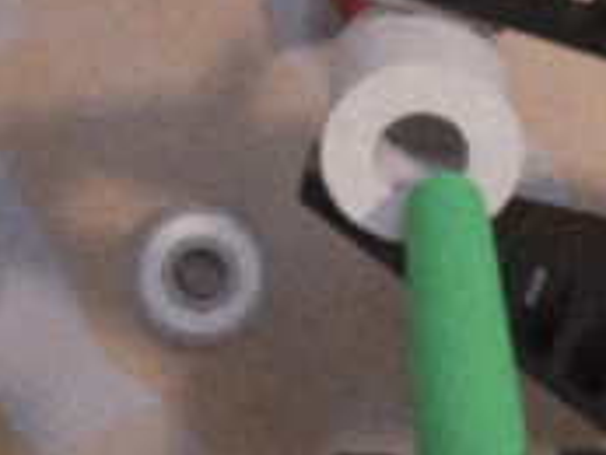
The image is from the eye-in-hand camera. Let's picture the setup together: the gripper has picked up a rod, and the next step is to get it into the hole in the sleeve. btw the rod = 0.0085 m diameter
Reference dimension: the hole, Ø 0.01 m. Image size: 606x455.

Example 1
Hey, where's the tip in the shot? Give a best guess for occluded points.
(445, 208)

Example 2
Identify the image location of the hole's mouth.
(421, 156)

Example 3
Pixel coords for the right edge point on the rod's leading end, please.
(486, 205)

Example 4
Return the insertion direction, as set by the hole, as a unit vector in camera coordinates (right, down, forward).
[0.00, -0.44, 0.90]

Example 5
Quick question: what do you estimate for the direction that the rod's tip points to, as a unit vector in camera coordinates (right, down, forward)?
[-0.01, -0.46, 0.89]

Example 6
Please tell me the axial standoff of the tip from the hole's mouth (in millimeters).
2.8

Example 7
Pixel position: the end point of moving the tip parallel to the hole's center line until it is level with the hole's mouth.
(444, 196)

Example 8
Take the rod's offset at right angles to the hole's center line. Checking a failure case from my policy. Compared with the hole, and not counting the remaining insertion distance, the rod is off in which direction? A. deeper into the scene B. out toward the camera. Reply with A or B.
A

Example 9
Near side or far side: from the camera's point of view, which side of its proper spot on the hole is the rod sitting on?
Far side

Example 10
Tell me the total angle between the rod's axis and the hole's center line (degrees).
1
